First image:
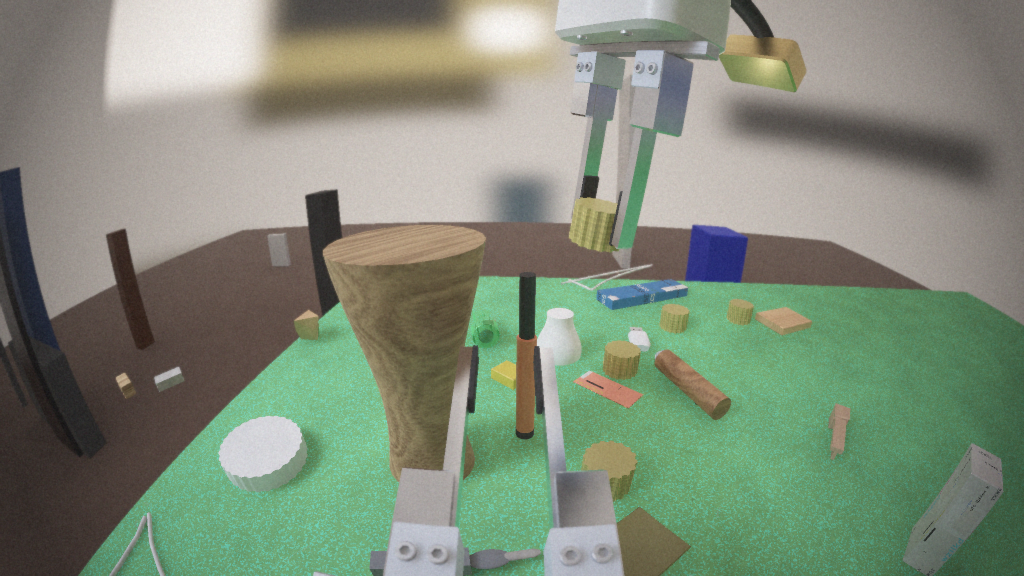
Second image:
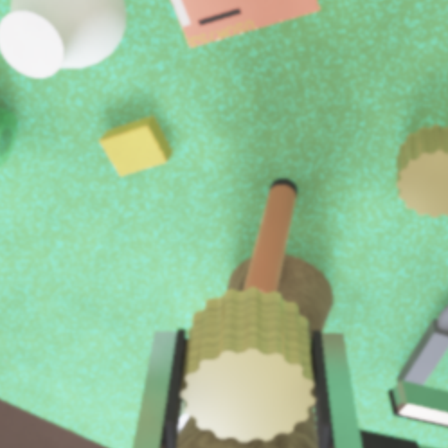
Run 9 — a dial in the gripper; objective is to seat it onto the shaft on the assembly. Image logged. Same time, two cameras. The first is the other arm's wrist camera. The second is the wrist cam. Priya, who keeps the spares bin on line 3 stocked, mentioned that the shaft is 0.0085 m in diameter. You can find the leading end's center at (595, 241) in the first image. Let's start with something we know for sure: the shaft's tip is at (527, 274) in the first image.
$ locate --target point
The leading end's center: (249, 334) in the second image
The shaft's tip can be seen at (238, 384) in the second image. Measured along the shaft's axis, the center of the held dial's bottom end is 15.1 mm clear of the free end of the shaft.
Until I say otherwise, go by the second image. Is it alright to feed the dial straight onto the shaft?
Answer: Not yet. Swing the dial's rear end 8° left and 5° away from the camera, pivoting on its leading end. Shift the dial 37 mm away from the camera. Then slide it straight on.
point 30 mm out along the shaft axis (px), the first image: (528, 215)
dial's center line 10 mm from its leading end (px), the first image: (599, 223)
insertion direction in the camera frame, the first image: [0.00, 0.94, 0.35]
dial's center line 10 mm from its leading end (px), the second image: (248, 364)
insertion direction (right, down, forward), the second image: [0.16, -0.59, 0.79]
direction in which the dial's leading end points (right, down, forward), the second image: [0.00, -0.55, 0.83]
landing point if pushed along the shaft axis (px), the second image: (259, 292)
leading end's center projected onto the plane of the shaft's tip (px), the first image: (593, 268)
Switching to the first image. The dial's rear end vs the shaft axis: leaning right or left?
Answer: right
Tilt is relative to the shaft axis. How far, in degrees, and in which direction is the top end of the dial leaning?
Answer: 8° to the right
